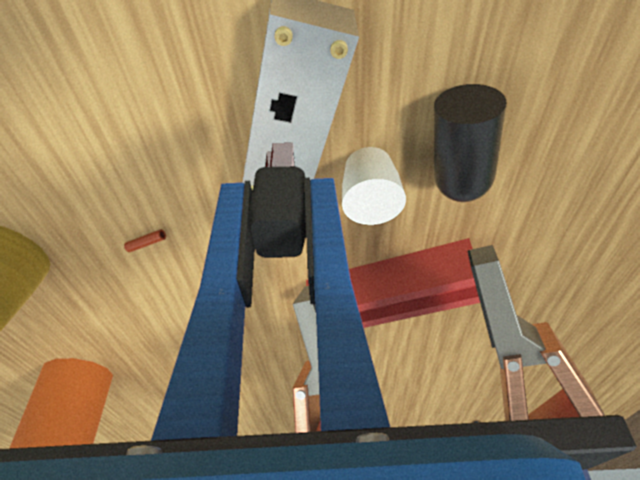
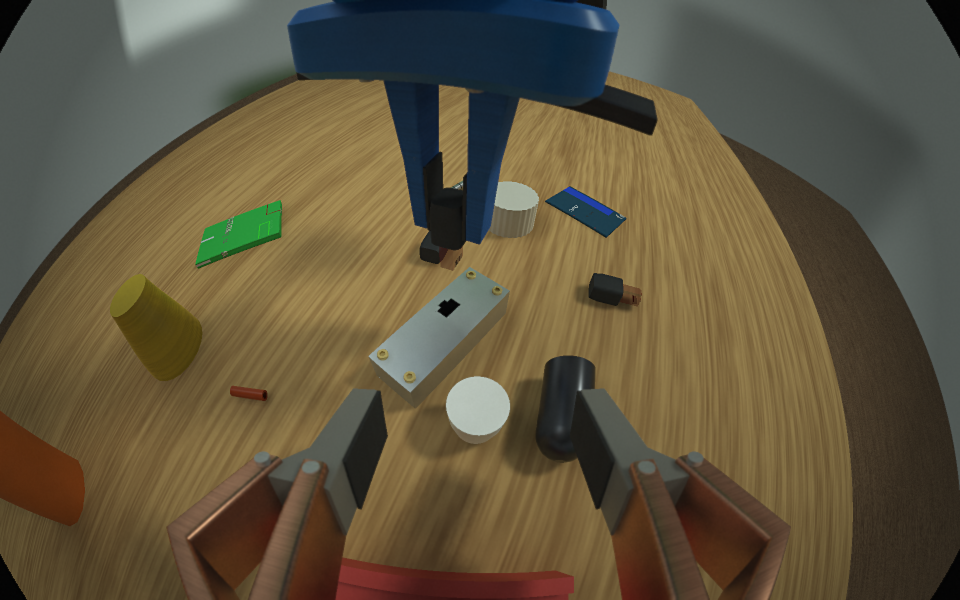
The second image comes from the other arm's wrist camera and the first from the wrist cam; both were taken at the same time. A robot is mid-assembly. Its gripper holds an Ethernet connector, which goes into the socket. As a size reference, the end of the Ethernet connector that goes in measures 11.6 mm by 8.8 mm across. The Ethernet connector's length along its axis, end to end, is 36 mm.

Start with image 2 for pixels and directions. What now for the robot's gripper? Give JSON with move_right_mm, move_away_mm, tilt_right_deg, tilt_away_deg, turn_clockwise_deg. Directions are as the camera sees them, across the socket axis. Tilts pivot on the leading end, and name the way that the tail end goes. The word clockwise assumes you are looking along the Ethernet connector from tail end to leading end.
{"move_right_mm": -2.0, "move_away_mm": -2.3, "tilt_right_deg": 1, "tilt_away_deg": -2, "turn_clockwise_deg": 16}
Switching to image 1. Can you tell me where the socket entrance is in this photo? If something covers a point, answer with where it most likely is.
(285, 108)
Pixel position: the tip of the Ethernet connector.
(284, 157)
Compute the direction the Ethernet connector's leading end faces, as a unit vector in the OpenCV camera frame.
[0.00, -0.74, 0.67]
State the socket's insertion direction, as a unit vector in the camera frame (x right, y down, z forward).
[-0.03, -0.75, 0.66]
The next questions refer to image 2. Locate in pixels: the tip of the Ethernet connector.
(452, 261)
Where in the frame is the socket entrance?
(448, 307)
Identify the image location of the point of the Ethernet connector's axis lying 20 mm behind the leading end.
(451, 228)
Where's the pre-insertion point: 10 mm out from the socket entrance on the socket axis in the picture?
(448, 296)
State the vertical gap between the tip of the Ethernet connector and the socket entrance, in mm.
33.2 mm
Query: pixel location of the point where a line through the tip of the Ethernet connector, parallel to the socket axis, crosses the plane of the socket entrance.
(452, 304)
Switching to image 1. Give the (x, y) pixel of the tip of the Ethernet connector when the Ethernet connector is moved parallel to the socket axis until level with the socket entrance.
(286, 101)
